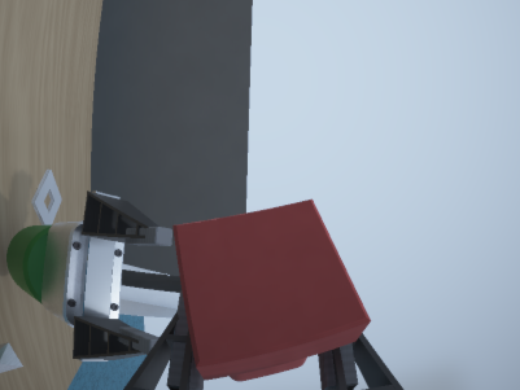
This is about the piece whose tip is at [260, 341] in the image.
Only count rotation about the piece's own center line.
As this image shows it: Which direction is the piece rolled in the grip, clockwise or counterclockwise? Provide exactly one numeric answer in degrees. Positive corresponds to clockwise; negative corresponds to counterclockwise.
-14

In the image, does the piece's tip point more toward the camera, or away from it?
away

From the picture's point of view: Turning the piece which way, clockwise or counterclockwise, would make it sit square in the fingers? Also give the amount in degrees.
14 deg clockwise

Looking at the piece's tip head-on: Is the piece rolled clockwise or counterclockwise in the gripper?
clockwise

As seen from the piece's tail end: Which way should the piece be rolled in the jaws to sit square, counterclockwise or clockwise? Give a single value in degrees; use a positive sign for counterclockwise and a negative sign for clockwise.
-14
